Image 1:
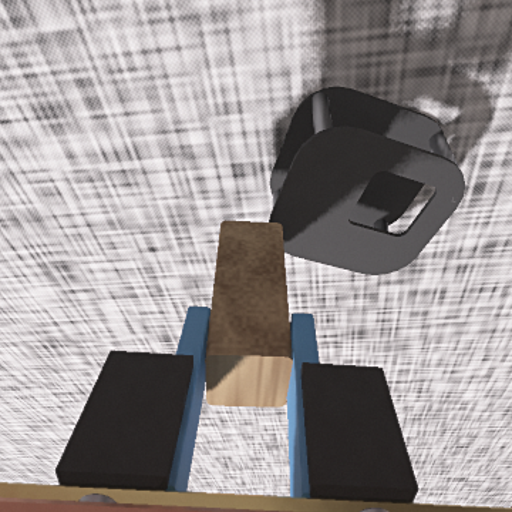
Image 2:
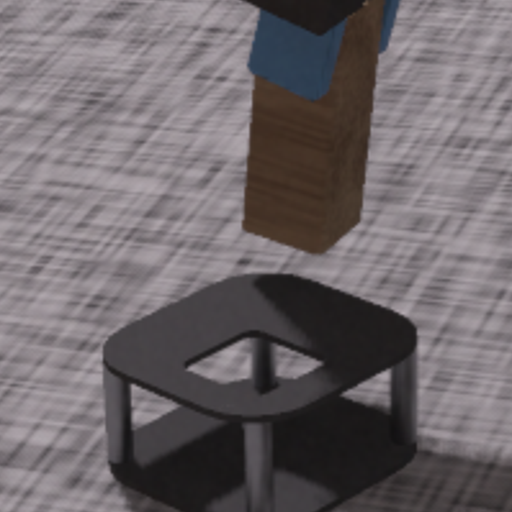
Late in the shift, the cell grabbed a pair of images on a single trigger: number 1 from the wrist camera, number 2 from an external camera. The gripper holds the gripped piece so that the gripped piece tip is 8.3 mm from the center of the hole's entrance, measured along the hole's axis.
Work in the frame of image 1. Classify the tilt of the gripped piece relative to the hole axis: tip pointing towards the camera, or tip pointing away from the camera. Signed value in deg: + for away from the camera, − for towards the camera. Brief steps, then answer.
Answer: If it were straight, the gripped piece would be seen about 44° from end-on
It's seen about 36° from end-on
Its rear end leans 44 - 36 = 8° towards the camera, so its tip points away from the camera
Answer: 8
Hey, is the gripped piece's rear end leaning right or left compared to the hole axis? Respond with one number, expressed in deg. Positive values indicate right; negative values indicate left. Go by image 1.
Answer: 4
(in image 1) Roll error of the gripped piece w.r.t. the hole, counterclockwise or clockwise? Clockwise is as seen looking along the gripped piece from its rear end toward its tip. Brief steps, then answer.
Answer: Across its tip, its midline runs from (220, 245) to (280, 248)
Matched to the hole, that would run from (221, 239) to (278, 254)
So it's rolled about 14° counterclockwise
Answer: Counterclockwise
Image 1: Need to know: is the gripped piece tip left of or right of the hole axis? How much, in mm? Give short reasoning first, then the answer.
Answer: Tip at (250, 246), hole at (391, 206)
Gap along the axis ≈ 8.3 mm
Pushed straight in, it lands at (251, 228)
Its miss has a component of 140.5 px left
Scale that way ≈ 3.39 px/mm
Offset = 140.5 / 3.39 = 41.4 mm
Answer: 41.4 mm left
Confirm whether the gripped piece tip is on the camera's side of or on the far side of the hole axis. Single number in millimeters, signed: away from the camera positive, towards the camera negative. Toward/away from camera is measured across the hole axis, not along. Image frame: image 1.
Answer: 2.9
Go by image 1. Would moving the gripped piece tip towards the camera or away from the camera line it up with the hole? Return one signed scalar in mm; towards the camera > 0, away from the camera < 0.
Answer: 2.9
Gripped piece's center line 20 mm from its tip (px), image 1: (249, 292)
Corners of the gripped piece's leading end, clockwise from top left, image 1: (220, 219), (283, 223), (277, 271), (220, 268)
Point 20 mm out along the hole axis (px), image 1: (403, 255)
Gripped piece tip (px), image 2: (301, 223)
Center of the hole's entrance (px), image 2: (254, 362)
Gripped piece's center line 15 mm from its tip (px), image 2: (308, 153)
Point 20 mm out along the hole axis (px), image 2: (252, 261)
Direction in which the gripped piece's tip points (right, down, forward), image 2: [-0.04, 0.79, 0.61]
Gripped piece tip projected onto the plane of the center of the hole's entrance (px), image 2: (302, 263)
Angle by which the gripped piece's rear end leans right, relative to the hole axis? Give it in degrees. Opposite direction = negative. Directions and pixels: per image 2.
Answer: 5
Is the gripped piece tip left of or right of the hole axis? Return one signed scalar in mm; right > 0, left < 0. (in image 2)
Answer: 9.1
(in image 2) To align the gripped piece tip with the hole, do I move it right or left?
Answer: Left
